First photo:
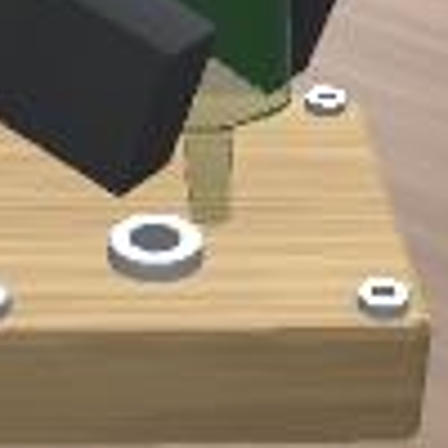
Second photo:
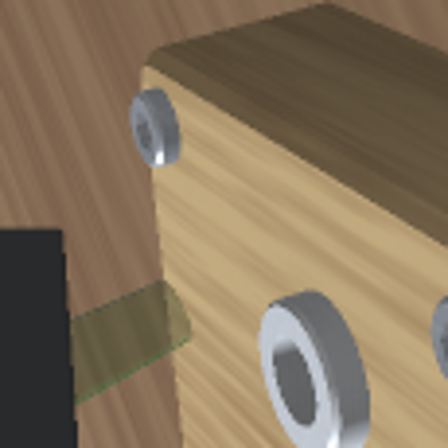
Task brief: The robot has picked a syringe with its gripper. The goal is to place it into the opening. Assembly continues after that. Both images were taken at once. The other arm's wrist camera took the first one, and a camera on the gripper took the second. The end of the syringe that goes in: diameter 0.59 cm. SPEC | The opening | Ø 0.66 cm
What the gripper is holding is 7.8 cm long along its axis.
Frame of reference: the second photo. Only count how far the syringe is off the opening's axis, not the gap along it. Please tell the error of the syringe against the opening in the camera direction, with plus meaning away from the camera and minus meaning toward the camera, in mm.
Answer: +3.2 mm

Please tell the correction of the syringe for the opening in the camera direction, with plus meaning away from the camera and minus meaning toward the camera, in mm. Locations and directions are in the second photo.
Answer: -3.2 mm

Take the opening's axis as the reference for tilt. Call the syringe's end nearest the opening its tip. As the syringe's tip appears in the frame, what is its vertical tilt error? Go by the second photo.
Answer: Tip tilted up

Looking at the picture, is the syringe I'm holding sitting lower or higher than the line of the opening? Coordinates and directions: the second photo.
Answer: higher

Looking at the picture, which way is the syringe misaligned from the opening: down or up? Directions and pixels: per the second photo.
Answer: Up

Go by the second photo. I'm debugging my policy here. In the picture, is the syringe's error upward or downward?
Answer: Upward
